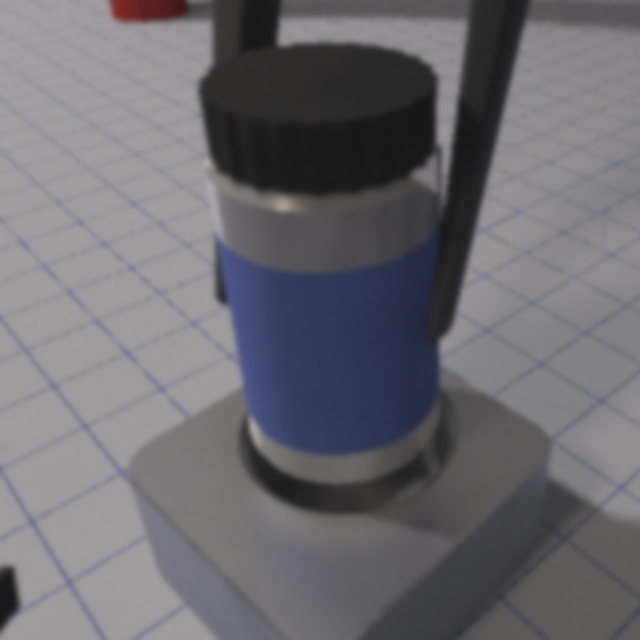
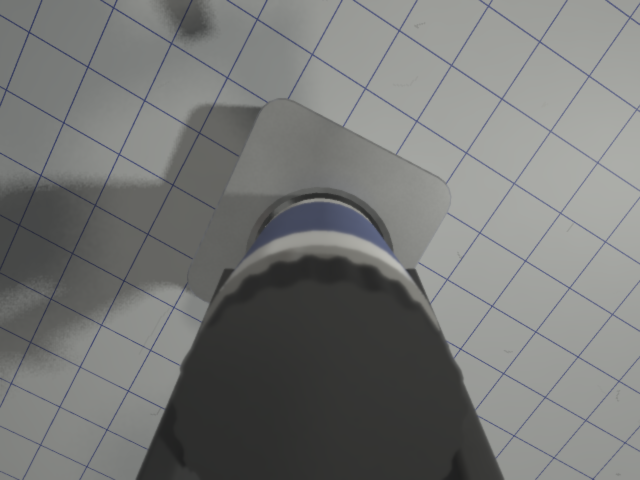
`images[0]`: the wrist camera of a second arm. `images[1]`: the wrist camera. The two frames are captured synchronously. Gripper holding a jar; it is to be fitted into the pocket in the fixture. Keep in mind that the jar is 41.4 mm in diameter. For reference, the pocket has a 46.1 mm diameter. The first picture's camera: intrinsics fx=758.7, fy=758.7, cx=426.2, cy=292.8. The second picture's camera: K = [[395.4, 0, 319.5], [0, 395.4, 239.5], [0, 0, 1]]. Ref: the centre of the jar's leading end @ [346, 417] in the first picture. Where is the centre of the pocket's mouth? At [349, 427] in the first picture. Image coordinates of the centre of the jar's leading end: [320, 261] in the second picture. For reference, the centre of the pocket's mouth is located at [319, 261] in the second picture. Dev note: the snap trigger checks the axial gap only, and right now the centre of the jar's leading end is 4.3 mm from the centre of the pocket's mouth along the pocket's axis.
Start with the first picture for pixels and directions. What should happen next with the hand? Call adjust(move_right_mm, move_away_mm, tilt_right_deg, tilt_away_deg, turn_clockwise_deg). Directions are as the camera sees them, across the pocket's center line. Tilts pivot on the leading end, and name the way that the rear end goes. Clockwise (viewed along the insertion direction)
adjust(0.7, 1.2, 0, 0, 0)
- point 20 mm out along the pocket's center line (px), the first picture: [344, 359]
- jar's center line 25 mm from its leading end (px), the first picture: [339, 329]
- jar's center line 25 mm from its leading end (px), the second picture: [320, 287]
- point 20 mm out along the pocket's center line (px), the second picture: [319, 280]
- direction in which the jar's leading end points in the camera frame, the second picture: [0.00, -0.22, 0.98]
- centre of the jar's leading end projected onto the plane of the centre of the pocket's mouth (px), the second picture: [320, 257]
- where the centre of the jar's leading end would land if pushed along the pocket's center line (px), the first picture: [347, 431]

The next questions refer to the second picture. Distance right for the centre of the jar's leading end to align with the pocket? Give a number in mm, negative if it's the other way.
0
